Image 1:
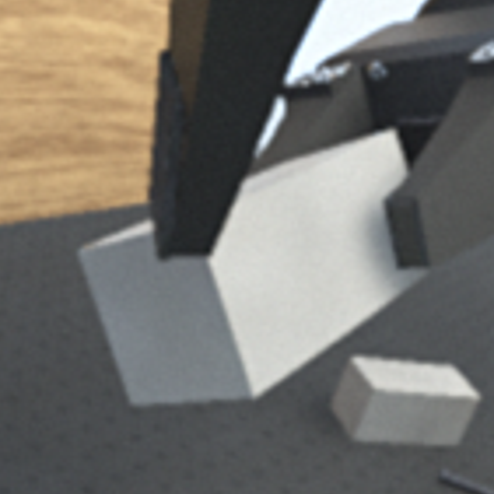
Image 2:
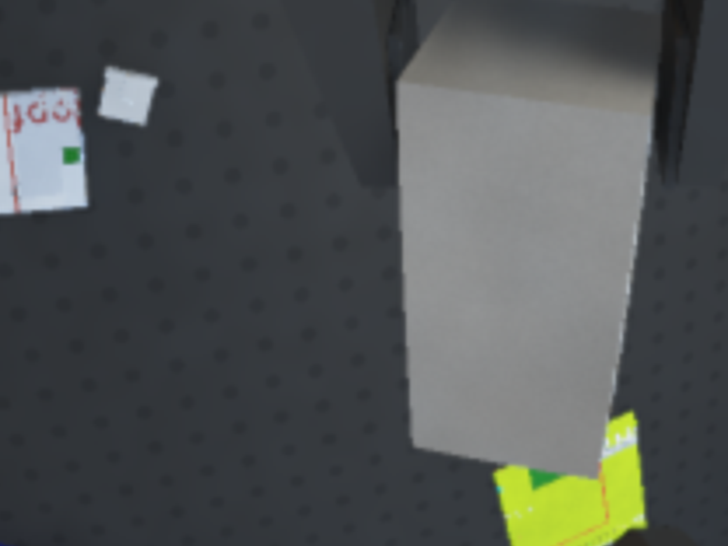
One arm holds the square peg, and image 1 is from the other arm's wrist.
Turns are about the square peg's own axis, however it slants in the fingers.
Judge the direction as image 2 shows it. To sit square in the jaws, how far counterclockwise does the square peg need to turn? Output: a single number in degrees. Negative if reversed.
10.3
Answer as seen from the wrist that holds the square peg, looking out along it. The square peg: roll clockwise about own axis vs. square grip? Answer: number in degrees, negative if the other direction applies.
10.3
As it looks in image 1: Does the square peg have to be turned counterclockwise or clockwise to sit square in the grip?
Clockwise
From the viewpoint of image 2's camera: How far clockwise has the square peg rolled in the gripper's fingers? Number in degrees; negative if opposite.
10.3
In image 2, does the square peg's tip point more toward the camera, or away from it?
Away
